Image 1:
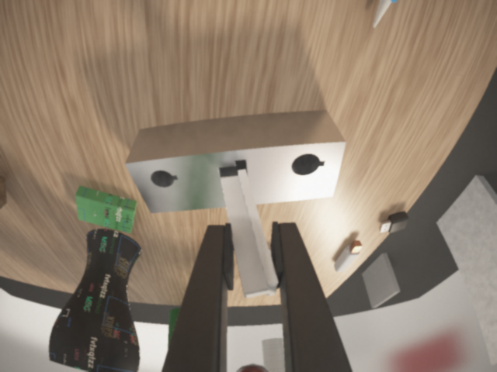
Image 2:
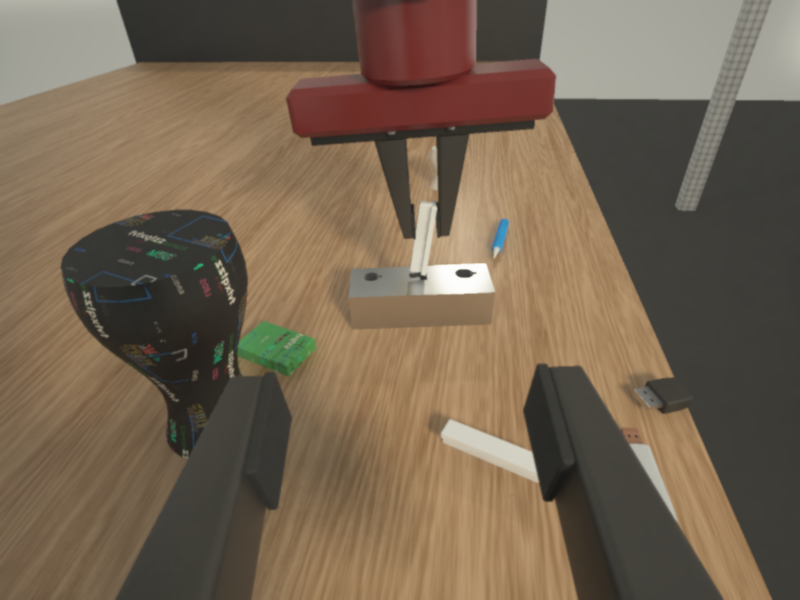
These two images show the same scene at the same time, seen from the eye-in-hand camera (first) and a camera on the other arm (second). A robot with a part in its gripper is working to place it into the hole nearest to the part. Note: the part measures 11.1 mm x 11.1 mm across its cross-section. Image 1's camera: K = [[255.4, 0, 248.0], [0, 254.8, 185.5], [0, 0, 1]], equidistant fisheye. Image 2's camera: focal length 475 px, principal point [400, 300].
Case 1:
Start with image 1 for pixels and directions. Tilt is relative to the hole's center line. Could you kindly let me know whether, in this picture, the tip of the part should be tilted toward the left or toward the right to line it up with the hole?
The tip should be tilted toward the right.

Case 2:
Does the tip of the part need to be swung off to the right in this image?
Yes.
